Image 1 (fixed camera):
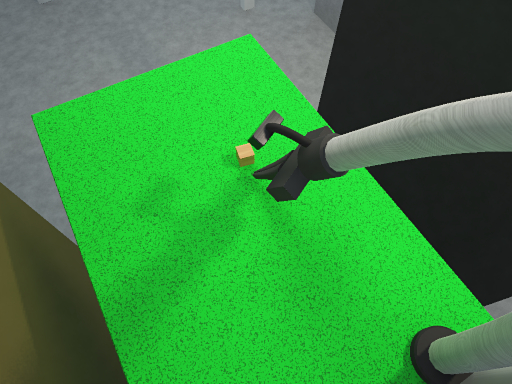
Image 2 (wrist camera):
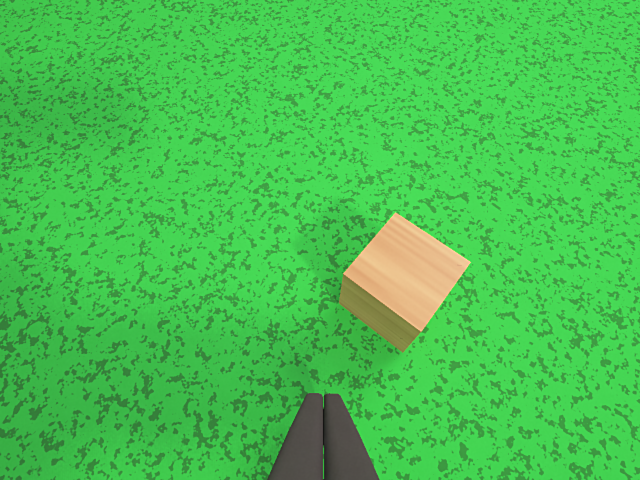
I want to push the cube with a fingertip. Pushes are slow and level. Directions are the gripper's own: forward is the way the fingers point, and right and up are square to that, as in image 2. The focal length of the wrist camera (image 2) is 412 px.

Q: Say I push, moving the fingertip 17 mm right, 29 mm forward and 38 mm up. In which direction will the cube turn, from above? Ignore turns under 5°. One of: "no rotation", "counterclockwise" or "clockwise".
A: clockwise

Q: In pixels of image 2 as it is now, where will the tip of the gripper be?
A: (370, 270)

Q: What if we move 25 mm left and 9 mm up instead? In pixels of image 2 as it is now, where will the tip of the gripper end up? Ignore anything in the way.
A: (243, 380)

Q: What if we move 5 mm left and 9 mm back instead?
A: (304, 425)

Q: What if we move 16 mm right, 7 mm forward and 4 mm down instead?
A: (370, 407)
